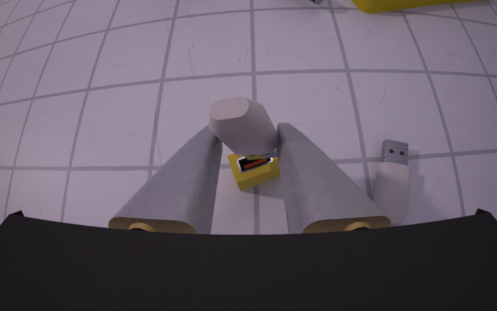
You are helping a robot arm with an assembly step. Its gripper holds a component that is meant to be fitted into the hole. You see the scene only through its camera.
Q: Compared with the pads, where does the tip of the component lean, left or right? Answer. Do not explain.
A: Right

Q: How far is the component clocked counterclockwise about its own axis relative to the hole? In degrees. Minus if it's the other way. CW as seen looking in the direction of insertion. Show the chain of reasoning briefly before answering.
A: Across its tip, its midline runs from (247,154) to (278,151)
Matched to the hole, that would run from (248,159) to (277,146)
So it's rolled about 20° clockwise
Final answer: -20

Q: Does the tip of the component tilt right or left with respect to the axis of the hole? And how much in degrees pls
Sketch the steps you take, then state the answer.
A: Tip at (263,153)
30 mm back along its center line: (237,120)
If it were straight, that would be at (259,115)
The difference has a component of 21.9 px left
At about 3.56 px/mm, that's 21.9 / 3.56 = 6.2 mm
Its top leans asin(6.2 / 30) = 12° that way, so its tip points right
Final answer: 12° right

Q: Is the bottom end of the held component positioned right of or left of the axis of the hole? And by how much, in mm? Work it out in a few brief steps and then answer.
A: Tip at (263,153), hole at (254,160)
Gap along the axis ≈ 7.7 mm
Pushed straight in, it lands at (263,159)
Its miss has a component of 9.0 px right
Scale that way ≈ 2.51 px/mm
Offset = 9.0 / 2.51 = 3.6 mm
Final answer: 3.6 mm right
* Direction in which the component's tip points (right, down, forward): [0.30, 0.35, 0.89]
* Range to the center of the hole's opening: 11.7 cm
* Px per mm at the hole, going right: 2.5
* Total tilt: 12°
